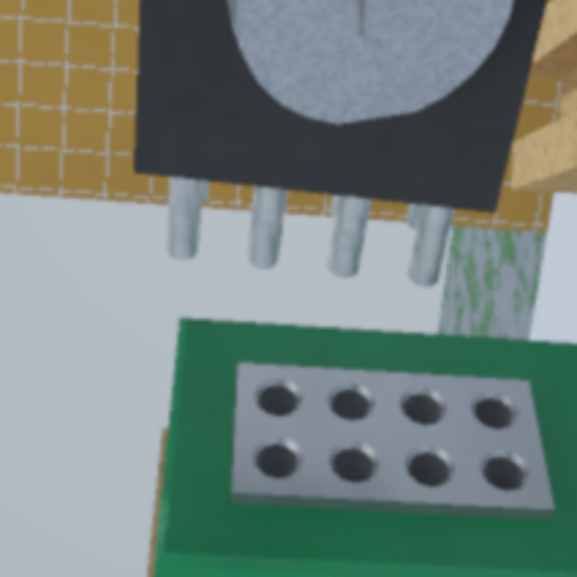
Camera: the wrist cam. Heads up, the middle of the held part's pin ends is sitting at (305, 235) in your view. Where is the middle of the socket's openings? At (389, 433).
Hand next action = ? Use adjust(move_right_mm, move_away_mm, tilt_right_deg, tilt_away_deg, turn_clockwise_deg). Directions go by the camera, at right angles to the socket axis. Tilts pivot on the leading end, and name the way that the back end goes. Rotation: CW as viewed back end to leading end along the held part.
adjust(12.2, -4.7, 0, 0, -3)
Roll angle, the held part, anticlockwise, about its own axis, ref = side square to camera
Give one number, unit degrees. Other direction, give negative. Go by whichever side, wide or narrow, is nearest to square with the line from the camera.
2
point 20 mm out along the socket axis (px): (418, 299)
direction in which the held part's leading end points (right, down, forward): [-0.11, 0.83, 0.55]
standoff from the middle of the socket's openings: 21 mm
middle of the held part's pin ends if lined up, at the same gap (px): (420, 289)
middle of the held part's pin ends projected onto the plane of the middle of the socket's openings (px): (285, 379)
